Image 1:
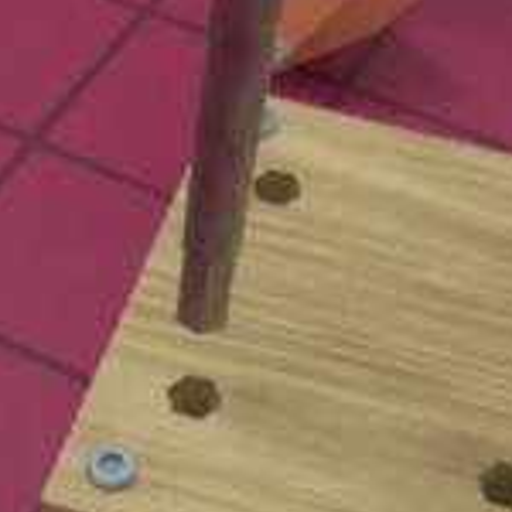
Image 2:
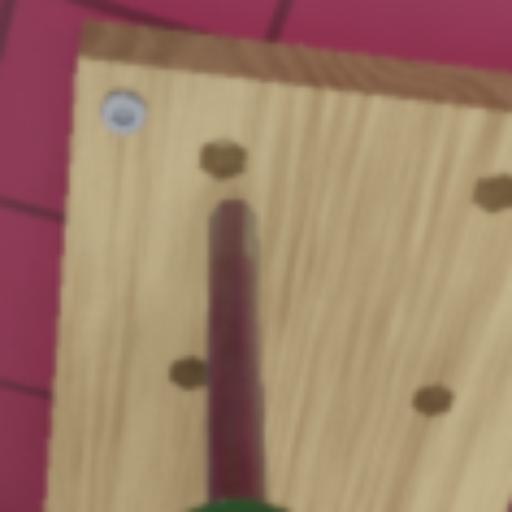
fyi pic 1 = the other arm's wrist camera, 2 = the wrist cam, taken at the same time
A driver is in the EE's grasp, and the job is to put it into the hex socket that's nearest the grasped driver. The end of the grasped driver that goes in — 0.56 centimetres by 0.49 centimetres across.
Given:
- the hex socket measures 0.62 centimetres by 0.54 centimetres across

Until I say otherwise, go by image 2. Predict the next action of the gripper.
Twist the driver 19.5 degrees counterclockwise, as seen from its rear end. Move the driver 1.3 mm left. Then guide it straight in.
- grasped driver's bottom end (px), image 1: (201, 316)
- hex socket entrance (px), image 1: (194, 396)
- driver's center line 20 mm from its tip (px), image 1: (222, 168)
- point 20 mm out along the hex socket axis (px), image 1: (208, 268)
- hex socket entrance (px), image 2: (222, 159)
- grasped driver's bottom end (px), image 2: (233, 216)
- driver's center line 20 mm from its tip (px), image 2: (234, 336)
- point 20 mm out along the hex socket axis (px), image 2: (219, 266)
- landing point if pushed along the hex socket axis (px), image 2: (234, 157)
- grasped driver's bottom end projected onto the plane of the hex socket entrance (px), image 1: (194, 386)
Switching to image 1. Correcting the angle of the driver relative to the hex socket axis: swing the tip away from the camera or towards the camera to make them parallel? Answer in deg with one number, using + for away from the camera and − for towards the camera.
+1.3
